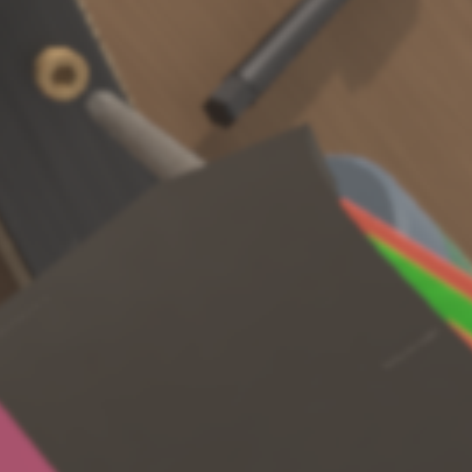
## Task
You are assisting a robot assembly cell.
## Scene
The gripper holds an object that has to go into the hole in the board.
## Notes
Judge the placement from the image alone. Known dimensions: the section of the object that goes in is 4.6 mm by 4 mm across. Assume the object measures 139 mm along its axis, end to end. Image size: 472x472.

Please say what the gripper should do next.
It's lined up and straight, so push it straight in.
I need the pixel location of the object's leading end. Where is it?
[99, 104]
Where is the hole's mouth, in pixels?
[63, 76]
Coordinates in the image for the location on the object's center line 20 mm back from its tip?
[130, 129]
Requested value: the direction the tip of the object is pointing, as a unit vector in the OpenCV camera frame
[-0.38, -0.05, 0.92]
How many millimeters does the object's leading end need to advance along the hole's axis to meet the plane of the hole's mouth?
Hard to tell when looking along the axis: probably 21 to 42 mm. A look from the side would help.
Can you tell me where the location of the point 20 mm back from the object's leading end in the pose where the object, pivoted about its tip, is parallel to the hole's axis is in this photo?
[130, 129]
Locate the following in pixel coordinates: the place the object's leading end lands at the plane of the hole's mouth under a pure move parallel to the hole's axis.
[64, 75]
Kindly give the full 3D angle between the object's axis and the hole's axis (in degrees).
0
